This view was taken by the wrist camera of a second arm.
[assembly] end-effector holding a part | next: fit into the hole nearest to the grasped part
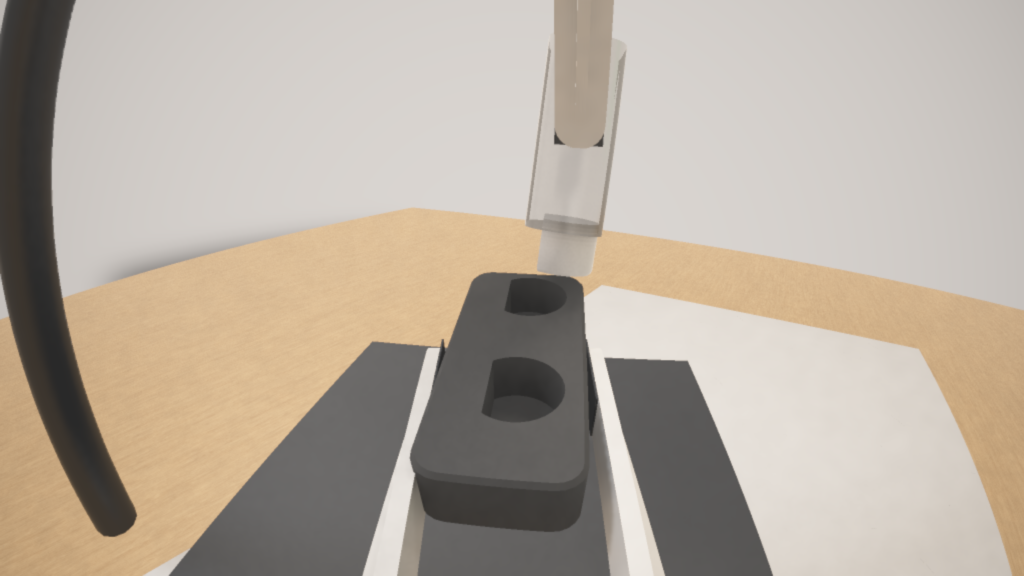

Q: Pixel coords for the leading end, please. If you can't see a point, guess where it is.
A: (557, 268)
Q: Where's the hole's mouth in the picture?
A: (529, 295)
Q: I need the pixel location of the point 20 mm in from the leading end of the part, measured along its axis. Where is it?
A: (565, 208)
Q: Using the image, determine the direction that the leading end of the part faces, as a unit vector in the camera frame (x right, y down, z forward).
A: [-0.12, 0.96, 0.25]
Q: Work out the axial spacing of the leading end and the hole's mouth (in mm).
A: 4.4
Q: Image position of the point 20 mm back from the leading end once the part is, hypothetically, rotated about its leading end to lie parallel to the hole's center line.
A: (559, 211)
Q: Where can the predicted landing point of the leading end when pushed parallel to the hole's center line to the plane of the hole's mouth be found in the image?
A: (556, 279)
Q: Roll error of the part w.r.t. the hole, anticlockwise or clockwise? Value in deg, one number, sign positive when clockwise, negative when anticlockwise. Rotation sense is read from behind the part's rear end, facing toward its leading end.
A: 0
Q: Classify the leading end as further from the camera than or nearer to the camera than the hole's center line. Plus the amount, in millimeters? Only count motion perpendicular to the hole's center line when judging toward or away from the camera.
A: 11.2 mm further
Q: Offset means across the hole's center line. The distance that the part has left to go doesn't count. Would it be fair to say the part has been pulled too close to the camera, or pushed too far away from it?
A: pushed
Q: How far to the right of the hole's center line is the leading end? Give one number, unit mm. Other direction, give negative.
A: +8.7
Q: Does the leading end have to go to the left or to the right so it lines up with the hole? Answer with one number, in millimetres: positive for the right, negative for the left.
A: -8.7
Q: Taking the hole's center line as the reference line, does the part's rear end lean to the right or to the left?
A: Right
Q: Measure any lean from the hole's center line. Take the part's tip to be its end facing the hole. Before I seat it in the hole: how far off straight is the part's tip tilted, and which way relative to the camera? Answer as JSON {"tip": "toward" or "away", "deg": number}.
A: {"tip": "toward", "deg": 16}
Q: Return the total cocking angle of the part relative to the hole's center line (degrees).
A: 17
